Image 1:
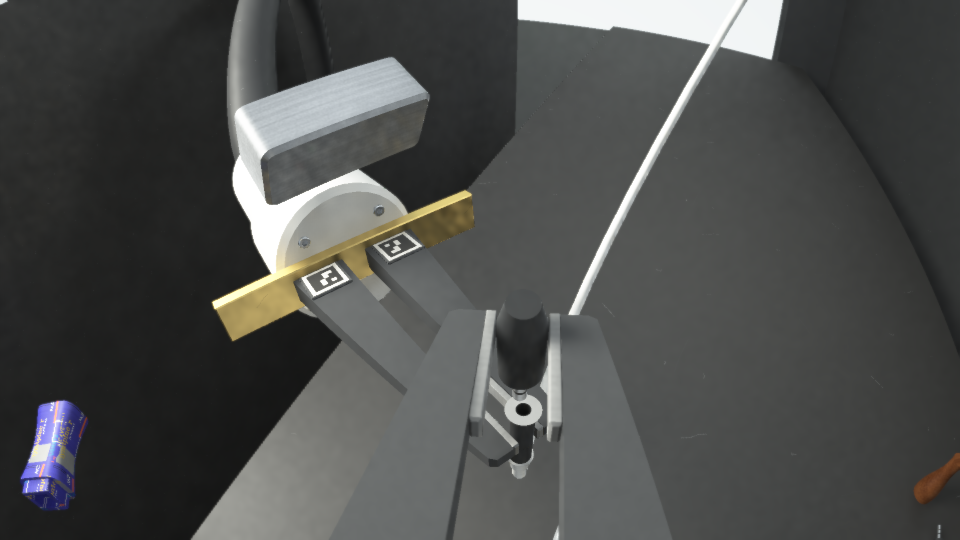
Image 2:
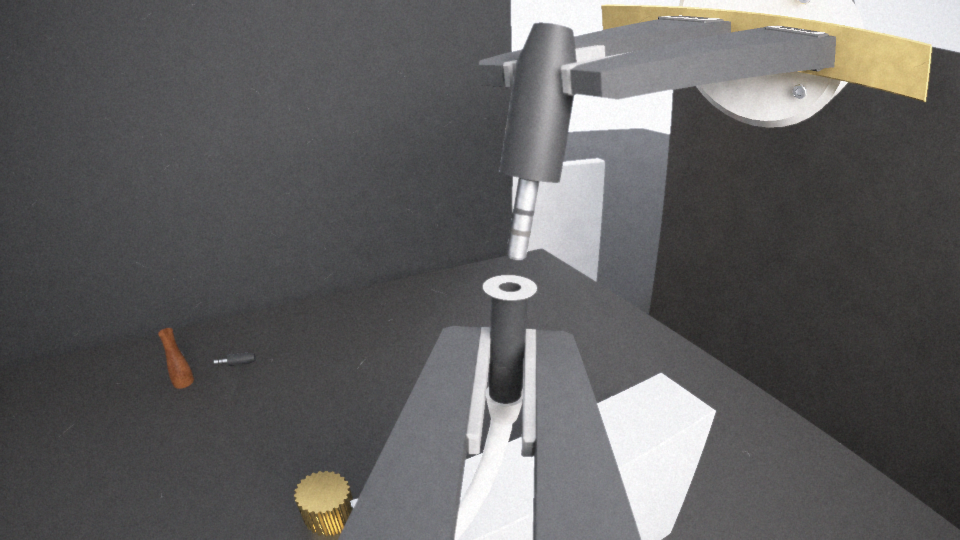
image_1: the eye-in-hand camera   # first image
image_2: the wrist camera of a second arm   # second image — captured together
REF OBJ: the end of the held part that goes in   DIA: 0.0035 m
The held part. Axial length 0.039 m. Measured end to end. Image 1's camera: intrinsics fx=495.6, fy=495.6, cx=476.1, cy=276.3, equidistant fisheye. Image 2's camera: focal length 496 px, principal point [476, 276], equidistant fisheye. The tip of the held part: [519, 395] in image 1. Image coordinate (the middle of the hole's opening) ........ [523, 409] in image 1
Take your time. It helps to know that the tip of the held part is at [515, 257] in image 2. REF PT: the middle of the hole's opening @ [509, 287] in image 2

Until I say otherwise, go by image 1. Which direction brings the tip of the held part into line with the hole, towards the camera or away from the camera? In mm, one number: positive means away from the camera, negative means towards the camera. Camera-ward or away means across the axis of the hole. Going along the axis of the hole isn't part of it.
0
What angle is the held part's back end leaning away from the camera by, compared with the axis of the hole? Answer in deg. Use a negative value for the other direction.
-11
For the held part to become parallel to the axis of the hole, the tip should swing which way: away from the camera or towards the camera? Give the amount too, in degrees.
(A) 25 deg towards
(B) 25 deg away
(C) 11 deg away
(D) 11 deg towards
D
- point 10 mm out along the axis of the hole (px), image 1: [525, 386]
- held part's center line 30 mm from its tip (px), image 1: [522, 330]
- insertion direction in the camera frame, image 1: [0.04, 0.75, 0.66]
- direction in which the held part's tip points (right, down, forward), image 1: [0.06, 0.62, 0.79]
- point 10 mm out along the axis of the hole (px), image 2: [511, 233]
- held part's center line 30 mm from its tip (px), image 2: [545, 80]
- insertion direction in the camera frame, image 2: [-0.01, 0.90, 0.43]
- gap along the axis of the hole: 6 mm
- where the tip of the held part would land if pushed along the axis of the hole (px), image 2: [514, 289]
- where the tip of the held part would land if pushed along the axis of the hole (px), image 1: [518, 409]
